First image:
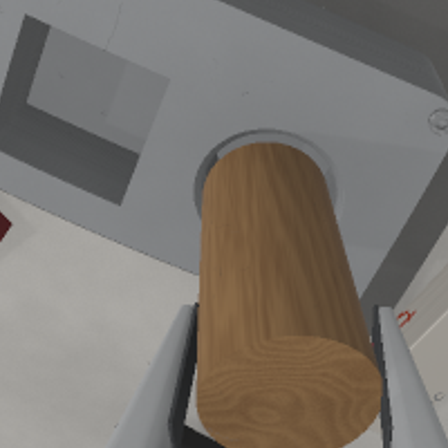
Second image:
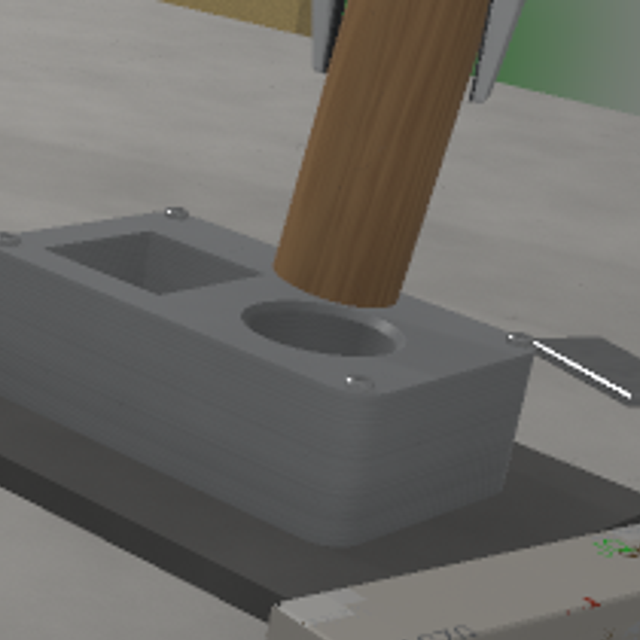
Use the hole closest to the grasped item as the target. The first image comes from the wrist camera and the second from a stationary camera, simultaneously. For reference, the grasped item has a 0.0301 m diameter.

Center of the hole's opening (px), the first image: [268, 197]
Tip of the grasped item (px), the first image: [265, 198]
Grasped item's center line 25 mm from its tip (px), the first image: [272, 256]
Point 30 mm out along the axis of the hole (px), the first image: [261, 264]
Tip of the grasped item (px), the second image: [335, 281]
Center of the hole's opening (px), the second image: [323, 327]
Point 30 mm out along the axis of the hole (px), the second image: [346, 197]
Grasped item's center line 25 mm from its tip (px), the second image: [367, 176]
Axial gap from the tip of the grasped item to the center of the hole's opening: 9.5 mm
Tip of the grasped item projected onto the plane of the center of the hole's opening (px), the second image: [328, 321]
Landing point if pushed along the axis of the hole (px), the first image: [267, 179]
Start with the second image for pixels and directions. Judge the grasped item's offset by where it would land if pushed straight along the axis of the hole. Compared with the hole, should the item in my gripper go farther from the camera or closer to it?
It should go closer to the camera.
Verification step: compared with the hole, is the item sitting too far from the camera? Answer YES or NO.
YES
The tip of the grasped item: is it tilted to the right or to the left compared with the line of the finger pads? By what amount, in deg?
7° left
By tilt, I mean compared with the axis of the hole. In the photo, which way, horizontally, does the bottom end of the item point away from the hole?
Left
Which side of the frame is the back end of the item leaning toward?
Right
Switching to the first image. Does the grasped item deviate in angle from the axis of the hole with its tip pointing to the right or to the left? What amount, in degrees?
7° left
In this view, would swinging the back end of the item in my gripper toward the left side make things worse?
No
